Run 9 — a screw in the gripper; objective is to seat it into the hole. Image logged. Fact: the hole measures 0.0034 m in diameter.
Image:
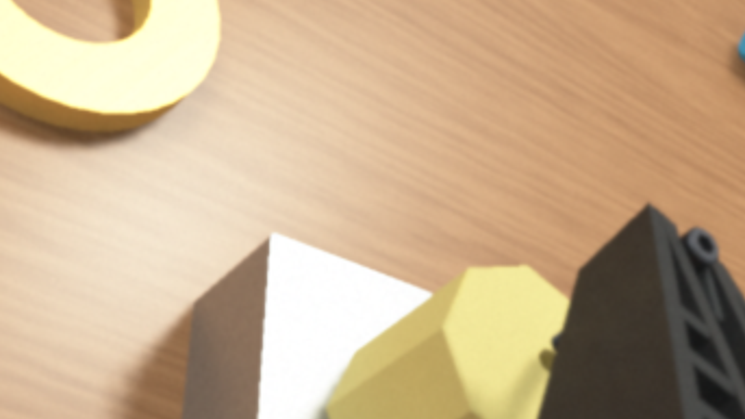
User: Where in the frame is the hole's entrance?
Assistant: (549, 361)

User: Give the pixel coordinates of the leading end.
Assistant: (559, 346)

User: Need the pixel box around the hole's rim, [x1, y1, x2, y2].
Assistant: [538, 348, 559, 373]

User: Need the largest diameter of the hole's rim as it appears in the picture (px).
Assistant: 27 px

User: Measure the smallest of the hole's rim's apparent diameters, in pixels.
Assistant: 18 px

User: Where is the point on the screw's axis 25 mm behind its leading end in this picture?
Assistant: (697, 249)

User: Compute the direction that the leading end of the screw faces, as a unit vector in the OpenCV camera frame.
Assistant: [-0.62, 0.49, 0.62]

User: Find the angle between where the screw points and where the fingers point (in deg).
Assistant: 69.8°

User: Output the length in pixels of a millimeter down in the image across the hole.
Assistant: 8.1

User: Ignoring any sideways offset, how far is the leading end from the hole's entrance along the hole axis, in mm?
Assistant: 2.9 mm

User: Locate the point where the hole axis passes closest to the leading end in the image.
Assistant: (564, 351)

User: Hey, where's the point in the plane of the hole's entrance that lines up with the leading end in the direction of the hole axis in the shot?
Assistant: (544, 355)

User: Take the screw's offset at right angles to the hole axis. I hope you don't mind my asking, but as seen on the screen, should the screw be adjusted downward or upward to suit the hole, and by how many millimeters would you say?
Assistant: Downward, 0.9 mm

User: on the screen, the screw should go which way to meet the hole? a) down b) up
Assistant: a

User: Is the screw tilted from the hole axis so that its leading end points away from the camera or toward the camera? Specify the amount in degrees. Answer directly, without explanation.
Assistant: Away, 1.4°

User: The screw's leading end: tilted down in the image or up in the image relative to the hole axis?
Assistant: Down

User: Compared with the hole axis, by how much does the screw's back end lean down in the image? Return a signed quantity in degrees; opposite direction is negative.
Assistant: -2.3
